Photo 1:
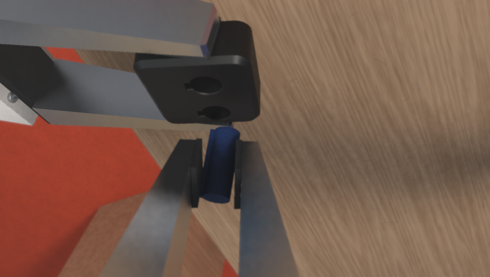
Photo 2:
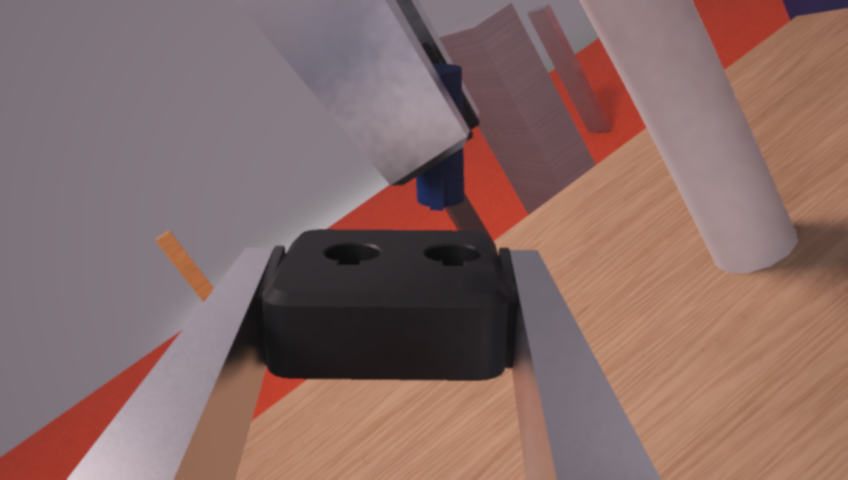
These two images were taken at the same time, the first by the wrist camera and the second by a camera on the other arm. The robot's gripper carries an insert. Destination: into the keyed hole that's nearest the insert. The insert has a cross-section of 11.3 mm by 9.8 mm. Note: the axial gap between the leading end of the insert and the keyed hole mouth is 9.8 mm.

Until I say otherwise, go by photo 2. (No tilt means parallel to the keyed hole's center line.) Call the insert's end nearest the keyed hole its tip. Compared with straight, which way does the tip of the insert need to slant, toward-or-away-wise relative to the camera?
Toward the camera

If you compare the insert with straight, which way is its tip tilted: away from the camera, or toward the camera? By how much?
Away from the camera, 6 degrees

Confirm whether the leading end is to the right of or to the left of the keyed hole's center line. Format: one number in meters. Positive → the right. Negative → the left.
-0.0026

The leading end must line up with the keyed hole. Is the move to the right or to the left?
Right

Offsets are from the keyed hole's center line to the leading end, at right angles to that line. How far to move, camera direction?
5.2 mm toward the camera.

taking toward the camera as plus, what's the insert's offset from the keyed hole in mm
-5.2 mm

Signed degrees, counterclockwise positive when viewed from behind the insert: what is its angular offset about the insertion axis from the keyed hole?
-8

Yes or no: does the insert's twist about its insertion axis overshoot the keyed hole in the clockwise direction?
Yes

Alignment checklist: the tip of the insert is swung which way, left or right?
right

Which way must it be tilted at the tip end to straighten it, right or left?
left
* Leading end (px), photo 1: (227, 132)
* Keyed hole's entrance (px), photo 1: (216, 113)
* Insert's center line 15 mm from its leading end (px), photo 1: (221, 169)
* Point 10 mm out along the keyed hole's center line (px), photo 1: (215, 136)
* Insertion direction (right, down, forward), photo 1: [0.02, -0.90, 0.43]
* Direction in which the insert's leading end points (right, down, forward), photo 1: [0.13, -0.88, 0.45]
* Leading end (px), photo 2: (440, 198)
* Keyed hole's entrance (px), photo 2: (452, 252)
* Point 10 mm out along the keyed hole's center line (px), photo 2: (453, 204)
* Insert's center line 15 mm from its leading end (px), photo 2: (438, 127)
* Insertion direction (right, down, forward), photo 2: [-0.01, 0.95, 0.32]
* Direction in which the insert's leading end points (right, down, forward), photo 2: [0.04, 0.91, 0.41]
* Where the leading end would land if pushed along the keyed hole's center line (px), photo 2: (440, 244)
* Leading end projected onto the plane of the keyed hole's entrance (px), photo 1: (228, 109)

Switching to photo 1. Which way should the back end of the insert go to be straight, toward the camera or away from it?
Away from the camera, by 2°.

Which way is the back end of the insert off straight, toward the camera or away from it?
Toward the camera, by 2°.
